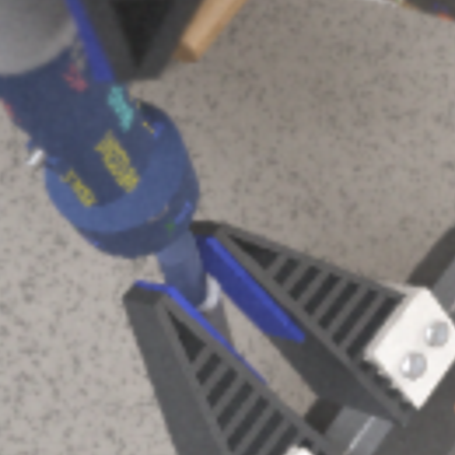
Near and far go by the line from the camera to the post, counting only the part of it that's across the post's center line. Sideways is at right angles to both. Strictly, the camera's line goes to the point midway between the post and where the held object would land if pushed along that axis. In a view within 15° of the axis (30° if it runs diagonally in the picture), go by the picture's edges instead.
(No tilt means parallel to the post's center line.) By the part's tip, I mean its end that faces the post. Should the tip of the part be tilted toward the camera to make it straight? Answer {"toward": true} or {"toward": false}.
{"toward": true}

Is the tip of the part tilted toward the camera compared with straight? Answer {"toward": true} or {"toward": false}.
{"toward": false}

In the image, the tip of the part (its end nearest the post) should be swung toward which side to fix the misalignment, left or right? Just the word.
left

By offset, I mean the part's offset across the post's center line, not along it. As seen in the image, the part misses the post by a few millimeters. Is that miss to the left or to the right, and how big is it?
To the left, 3.0 mm

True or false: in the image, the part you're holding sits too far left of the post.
True

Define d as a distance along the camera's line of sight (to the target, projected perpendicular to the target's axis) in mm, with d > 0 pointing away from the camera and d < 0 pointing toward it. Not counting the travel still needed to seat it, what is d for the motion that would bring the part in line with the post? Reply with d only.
5.3
